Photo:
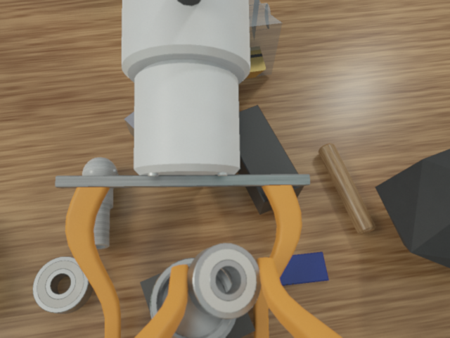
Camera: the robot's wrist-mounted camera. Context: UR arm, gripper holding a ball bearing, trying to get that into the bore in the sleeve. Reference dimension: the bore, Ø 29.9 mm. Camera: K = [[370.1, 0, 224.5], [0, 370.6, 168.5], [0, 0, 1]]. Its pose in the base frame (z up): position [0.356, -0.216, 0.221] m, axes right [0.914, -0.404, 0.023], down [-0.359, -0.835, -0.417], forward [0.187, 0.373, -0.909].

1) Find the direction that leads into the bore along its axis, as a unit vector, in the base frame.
[0.00, 0.00, -1.00]

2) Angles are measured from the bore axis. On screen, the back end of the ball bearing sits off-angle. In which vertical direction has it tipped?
Down

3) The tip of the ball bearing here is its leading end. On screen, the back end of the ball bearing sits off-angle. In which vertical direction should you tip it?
Up

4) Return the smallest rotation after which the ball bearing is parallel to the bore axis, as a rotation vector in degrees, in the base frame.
[-13, -15, 0]

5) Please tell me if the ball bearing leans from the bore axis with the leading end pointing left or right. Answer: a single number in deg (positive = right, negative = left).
-19

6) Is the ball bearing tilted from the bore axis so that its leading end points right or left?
left

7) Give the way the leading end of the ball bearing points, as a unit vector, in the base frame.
[-0.25, 0.22, -0.94]

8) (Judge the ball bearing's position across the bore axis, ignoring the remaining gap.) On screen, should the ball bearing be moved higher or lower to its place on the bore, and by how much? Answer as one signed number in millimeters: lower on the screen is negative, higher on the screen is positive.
-7 mm

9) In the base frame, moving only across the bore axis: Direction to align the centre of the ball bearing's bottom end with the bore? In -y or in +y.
-y

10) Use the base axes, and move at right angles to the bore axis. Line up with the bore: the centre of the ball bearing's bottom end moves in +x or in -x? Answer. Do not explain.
-x

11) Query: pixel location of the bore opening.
[193, 300]

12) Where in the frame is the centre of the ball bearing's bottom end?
[219, 280]

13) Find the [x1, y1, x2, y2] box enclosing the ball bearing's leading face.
[186, 245, 251, 317]

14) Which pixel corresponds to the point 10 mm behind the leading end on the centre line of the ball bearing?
[228, 280]

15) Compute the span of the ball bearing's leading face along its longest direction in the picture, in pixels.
72 px

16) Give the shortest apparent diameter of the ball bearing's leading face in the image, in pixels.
65 px

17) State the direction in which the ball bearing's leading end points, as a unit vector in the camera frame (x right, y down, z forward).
[-0.34, 0.30, 0.89]

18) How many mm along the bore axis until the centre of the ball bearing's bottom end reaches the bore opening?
Hard to tell when looking along the axis: probably 3 to 22 mm. A look from the side would settle it.

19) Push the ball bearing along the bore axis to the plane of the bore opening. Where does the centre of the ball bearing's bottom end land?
[219, 282]

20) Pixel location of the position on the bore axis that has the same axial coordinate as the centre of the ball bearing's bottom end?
[192, 298]

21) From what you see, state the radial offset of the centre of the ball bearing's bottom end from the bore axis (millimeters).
14 mm
